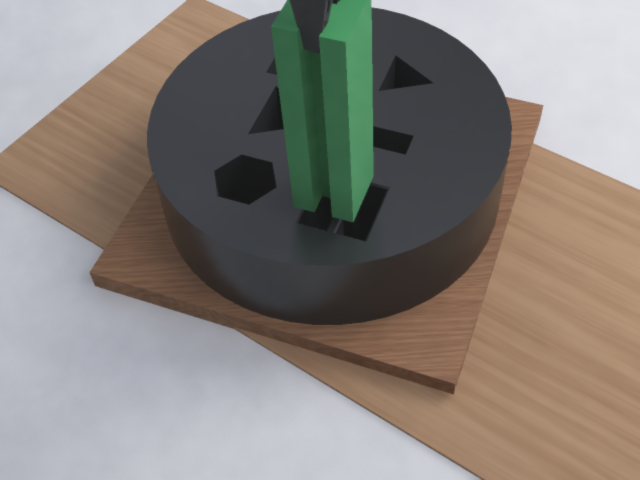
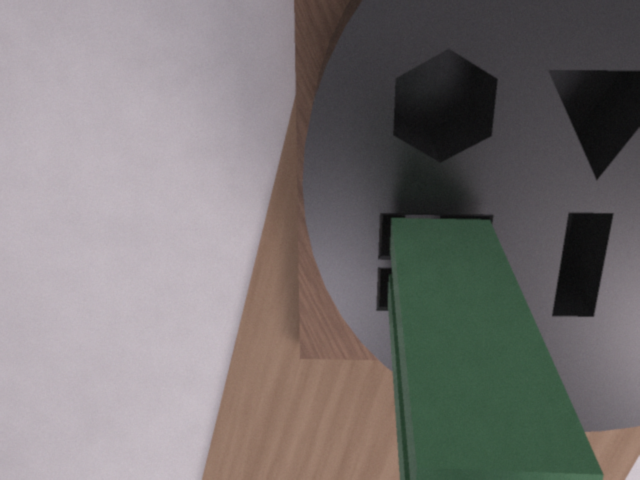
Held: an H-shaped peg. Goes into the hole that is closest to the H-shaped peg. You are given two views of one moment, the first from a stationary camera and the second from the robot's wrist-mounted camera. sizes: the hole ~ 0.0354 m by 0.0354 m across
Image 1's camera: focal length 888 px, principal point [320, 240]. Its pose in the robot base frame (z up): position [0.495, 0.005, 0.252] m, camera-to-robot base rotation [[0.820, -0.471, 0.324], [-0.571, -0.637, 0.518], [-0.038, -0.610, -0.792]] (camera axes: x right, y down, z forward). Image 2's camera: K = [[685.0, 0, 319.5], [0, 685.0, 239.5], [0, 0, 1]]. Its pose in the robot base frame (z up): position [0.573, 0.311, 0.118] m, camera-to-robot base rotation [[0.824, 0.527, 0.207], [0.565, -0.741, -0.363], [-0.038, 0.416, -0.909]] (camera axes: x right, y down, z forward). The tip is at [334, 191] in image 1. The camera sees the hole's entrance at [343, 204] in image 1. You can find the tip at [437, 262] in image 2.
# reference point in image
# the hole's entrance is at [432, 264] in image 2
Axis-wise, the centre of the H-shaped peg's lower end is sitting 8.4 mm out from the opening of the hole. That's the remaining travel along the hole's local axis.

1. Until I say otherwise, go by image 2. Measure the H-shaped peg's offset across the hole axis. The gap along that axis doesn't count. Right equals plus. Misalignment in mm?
2 mm

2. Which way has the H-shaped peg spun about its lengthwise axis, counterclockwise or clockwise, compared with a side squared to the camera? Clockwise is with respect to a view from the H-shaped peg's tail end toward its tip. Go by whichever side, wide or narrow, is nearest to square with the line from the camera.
clockwise

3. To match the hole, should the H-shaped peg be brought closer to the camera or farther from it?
Farther

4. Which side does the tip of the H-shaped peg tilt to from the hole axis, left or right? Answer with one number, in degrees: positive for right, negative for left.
1

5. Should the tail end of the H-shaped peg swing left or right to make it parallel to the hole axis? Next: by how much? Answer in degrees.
1° right

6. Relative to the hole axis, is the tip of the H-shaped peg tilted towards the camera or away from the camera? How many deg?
1° away

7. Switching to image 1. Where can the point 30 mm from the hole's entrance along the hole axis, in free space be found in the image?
[342, 164]

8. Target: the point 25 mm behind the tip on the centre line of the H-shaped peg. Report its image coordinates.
[331, 157]

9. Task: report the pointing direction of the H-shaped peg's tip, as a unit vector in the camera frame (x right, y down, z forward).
[0.06, 0.60, 0.80]

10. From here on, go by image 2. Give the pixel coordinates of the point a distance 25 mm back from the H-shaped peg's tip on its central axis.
[445, 299]

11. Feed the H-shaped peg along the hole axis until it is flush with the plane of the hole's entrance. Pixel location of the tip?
[434, 251]

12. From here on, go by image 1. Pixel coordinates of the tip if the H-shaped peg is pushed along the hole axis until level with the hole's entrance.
[334, 202]

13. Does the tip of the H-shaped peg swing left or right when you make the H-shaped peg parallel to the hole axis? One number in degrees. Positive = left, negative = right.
1

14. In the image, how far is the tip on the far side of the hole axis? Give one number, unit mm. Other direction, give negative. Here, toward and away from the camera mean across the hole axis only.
2
